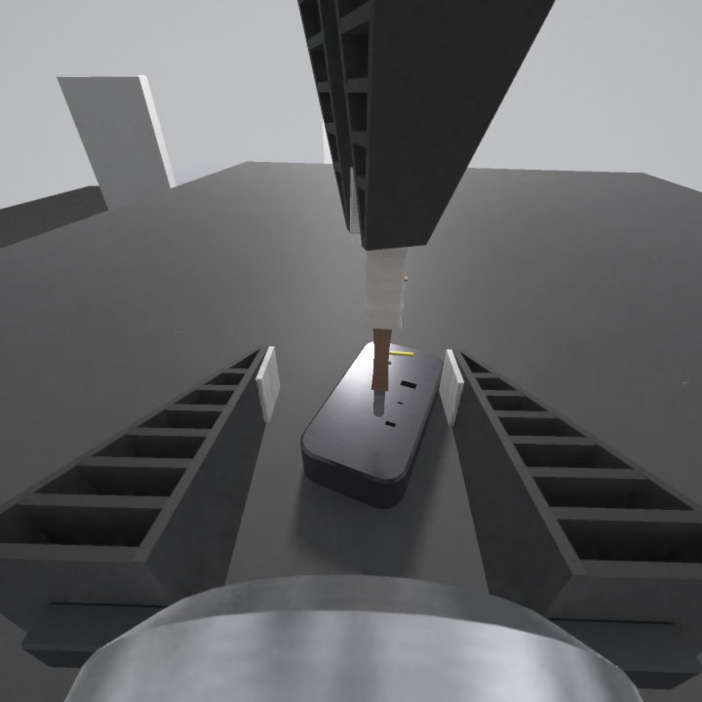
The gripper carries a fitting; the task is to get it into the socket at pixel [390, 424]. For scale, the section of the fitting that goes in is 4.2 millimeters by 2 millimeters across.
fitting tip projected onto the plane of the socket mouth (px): (377, 435)
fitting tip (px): (378, 416)
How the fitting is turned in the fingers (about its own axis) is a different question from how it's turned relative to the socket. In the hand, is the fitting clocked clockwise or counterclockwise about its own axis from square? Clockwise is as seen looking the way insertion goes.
clockwise
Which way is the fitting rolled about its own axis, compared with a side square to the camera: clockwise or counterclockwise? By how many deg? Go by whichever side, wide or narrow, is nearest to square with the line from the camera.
Can't tell exactly from this view: somewhere between 30 degrees clockwise and 3 degrees counterclockwise. A closer look or another angle would help.
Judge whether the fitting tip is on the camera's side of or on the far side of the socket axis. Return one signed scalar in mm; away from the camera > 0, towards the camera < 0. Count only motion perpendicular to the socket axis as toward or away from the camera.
-6.8
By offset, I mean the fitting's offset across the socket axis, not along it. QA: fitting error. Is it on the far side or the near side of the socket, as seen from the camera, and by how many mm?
Near side, 6.8 mm
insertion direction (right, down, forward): [0.00, 0.81, 0.59]
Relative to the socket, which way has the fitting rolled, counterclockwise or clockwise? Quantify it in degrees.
Can't tell exactly from this view: probably between 8 degrees clockwise and 24 degrees counterclockwise. A closer look or another angle would help.
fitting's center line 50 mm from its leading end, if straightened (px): (385, 306)
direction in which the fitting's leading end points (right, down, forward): [0.01, 0.82, 0.58]
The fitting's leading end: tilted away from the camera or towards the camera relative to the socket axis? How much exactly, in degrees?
towards, 1 degree
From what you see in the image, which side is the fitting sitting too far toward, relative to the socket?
The left
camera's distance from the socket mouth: 15.6 cm
